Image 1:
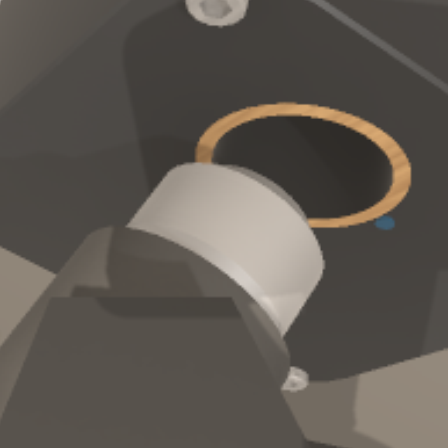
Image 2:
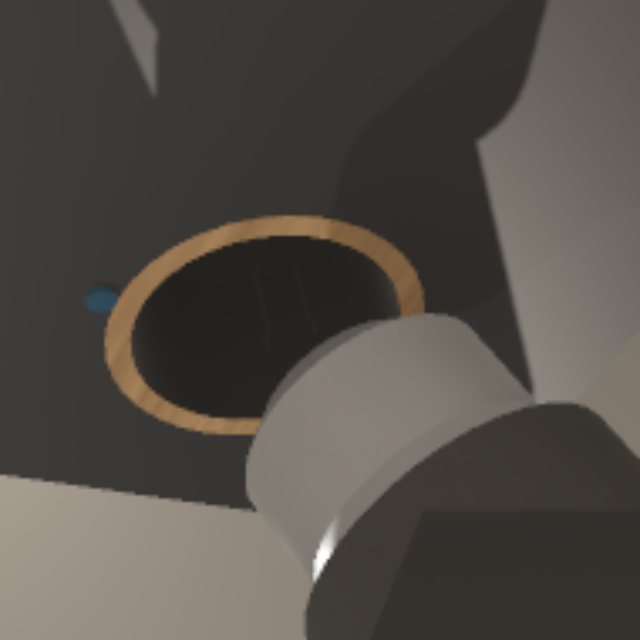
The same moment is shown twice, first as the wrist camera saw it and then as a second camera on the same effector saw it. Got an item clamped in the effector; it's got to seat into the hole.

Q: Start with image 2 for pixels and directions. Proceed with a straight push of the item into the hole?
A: No. Swing the item's back end 21° left and 3° closer to the camera, pivoting on its tip. Shift the item 0.41 cm left and 0.06 cm closer to the camera. Then push it straight in.

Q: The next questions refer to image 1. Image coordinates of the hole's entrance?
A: (300,170)

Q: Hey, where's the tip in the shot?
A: (252,211)

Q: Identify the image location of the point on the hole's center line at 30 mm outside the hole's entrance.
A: (257,439)

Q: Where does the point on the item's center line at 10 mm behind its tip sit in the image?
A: (202,282)

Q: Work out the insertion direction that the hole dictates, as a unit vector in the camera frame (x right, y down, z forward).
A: [0.24, -0.84, 0.49]

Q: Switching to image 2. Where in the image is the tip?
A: (344,394)

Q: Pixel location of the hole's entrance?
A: (267,332)

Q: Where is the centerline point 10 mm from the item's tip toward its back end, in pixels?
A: (427,497)

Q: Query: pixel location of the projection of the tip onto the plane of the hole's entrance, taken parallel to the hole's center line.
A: (326,324)

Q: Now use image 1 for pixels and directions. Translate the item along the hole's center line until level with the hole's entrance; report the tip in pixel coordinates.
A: (261,161)
